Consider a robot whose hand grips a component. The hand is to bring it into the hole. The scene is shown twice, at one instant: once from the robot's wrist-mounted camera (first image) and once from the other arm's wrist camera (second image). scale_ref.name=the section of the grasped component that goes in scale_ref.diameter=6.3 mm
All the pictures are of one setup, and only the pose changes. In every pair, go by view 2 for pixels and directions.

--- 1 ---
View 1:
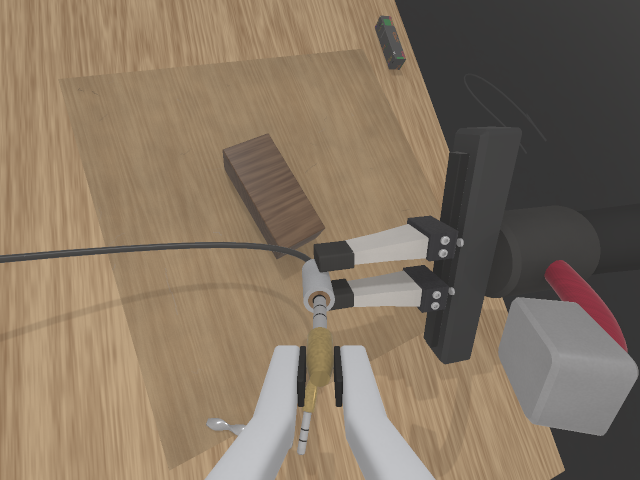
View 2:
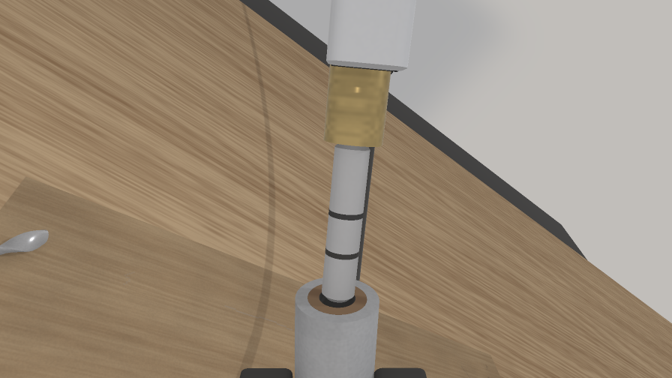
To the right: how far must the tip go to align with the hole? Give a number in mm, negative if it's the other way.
0.0
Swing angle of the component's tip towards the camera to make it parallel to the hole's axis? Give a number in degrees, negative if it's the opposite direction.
-5
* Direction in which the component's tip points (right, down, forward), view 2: [-0.09, 0.97, 0.22]

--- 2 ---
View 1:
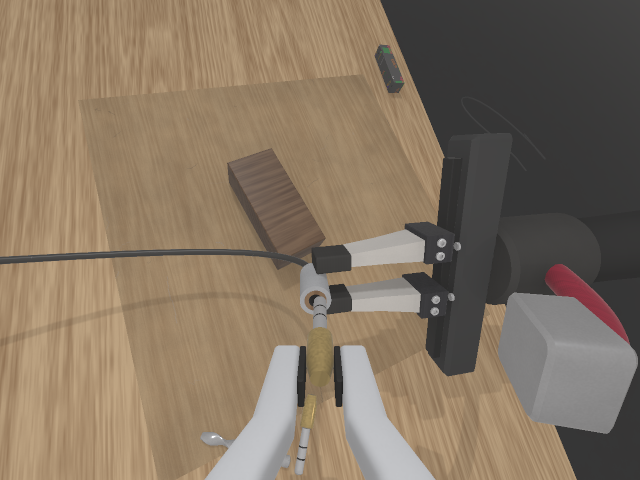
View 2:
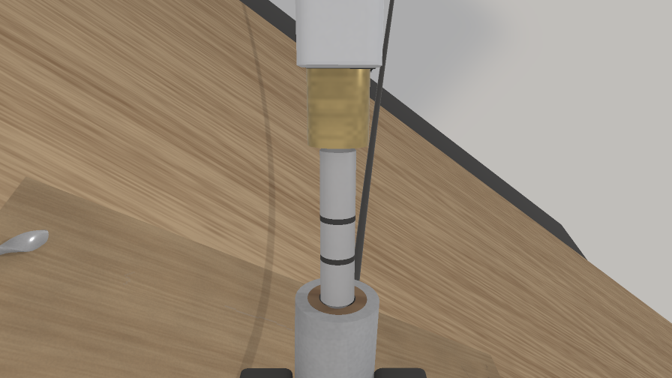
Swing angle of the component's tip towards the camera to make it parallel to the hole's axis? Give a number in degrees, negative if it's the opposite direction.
-4
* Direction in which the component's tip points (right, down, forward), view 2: [0.00, 0.97, 0.23]
